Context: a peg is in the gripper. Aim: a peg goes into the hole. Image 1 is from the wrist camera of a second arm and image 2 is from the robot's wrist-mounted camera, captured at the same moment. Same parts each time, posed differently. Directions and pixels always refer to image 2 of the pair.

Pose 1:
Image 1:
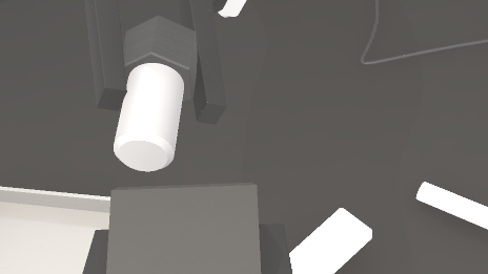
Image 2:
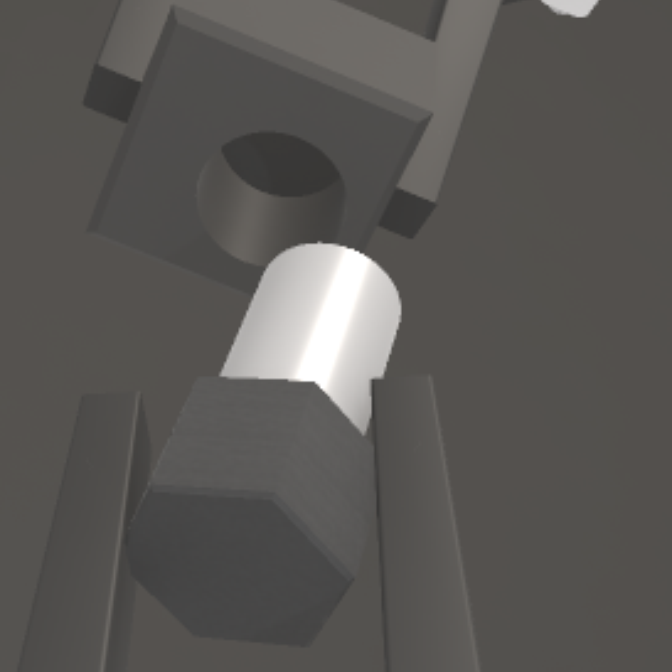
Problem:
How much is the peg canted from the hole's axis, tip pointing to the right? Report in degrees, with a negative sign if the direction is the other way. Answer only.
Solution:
+7

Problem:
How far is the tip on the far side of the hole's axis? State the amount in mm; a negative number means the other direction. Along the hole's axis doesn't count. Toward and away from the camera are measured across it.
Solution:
+1.1

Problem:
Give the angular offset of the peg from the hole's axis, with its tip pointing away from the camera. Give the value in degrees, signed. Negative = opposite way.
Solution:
-9

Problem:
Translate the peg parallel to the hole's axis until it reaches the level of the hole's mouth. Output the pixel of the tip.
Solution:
(343, 223)

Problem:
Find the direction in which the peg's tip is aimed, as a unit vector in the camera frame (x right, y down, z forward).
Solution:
[0.27, -0.61, 0.74]

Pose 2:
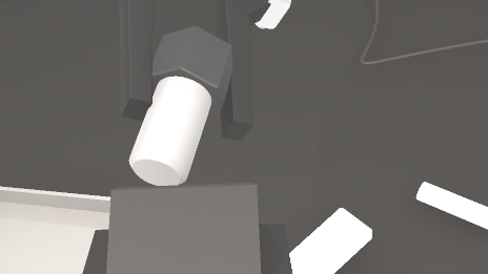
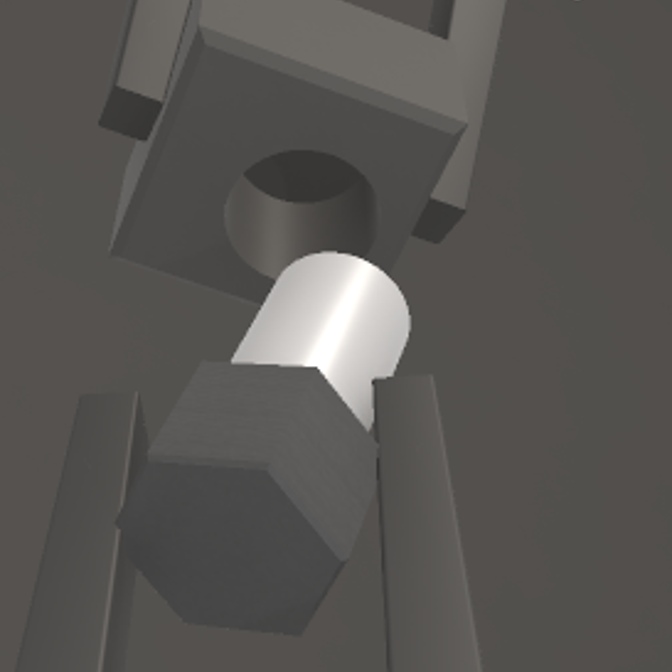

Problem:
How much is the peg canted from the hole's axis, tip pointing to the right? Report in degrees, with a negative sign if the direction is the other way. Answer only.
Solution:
+16

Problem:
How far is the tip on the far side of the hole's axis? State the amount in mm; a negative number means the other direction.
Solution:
+4.1

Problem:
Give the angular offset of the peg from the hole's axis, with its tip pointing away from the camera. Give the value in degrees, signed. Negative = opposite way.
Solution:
+2

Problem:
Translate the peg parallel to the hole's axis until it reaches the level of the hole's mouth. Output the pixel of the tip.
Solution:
(341, 246)

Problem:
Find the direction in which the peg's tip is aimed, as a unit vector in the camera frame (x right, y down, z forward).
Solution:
[0.31, -0.53, 0.79]

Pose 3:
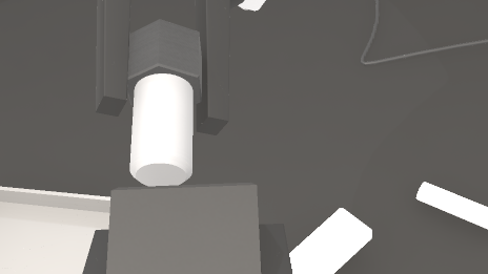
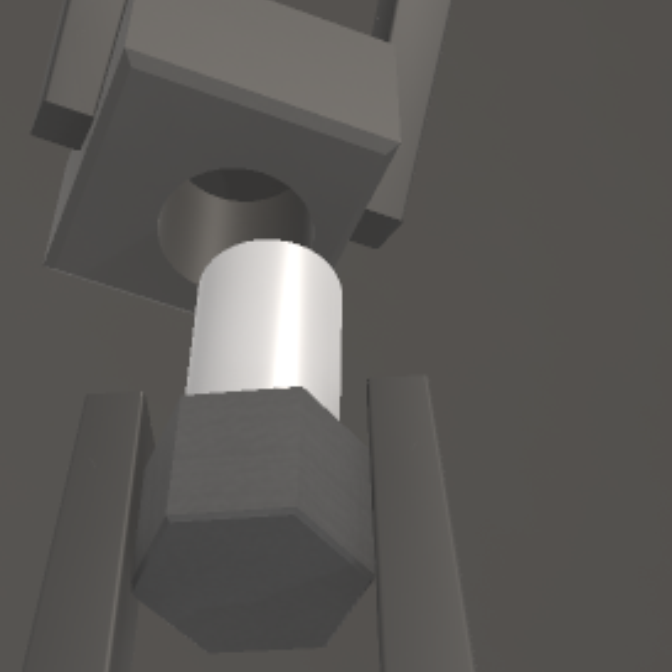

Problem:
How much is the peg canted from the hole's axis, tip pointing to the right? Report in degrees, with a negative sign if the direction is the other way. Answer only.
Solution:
+1

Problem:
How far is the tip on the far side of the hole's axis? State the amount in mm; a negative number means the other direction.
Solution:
-0.6

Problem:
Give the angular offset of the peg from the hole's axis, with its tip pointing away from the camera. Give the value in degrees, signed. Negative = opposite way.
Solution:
-2

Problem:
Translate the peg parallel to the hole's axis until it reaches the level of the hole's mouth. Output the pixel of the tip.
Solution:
(273, 231)

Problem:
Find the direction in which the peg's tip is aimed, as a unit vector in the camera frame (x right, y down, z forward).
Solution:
[0.06, -0.67, 0.74]
